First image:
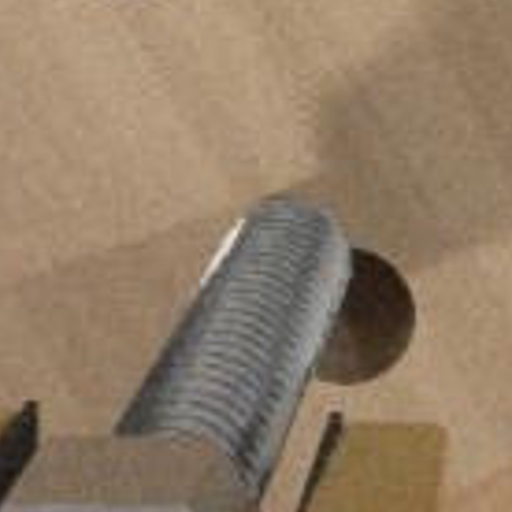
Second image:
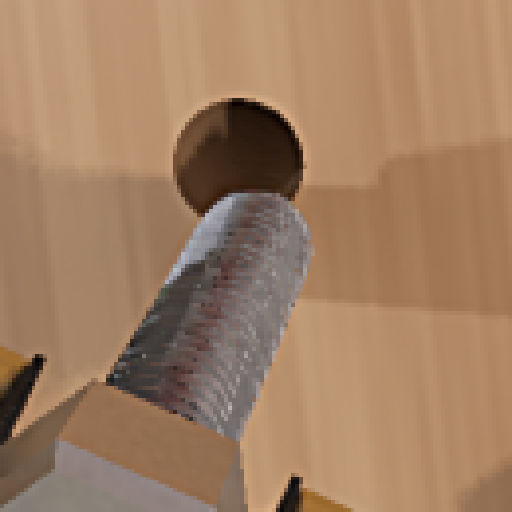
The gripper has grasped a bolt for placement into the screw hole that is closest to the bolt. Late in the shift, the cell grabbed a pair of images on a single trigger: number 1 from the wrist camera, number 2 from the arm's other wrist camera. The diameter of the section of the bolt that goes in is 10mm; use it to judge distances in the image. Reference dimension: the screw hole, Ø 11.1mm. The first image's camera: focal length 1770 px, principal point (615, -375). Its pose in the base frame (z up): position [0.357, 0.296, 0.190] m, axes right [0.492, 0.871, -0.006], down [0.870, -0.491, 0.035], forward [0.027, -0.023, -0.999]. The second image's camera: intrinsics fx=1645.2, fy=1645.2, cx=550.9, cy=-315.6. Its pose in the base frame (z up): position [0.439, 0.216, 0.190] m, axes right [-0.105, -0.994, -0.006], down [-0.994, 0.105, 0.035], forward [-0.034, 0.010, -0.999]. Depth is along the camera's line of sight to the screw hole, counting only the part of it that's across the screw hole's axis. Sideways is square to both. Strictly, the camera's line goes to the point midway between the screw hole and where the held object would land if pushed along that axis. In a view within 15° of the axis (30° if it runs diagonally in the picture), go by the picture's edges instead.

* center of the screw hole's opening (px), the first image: (345, 316)
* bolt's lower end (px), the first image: (289, 258)
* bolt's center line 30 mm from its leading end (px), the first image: (194, 454)
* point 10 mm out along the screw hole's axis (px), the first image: (323, 374)
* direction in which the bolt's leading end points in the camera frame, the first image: [0.01, -0.04, 1.00]
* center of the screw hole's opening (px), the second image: (238, 164)
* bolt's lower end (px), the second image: (255, 246)
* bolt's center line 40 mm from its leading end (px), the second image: (128, 502)
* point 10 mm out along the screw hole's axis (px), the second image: (213, 205)
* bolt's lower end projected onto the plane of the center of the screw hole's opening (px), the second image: (258, 239)
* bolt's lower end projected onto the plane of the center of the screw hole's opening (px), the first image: (293, 250)
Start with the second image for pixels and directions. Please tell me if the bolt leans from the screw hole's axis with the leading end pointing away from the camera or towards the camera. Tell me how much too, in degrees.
0°
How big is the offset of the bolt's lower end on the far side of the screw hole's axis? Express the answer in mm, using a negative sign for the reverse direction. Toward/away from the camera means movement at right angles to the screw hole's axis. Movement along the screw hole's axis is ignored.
4.8
